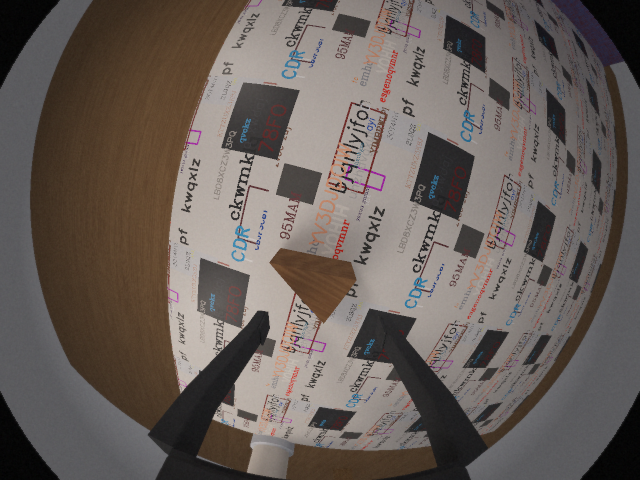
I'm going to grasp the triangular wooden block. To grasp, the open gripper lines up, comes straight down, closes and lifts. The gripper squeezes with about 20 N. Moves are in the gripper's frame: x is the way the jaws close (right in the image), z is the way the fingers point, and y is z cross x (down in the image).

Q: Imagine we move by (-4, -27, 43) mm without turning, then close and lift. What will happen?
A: It's held firmly, and lifts cleanly.

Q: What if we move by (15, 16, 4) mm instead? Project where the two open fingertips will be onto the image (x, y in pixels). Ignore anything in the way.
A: (289, 334) and (389, 335)

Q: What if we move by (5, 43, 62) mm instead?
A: (289, 321) and (365, 324)
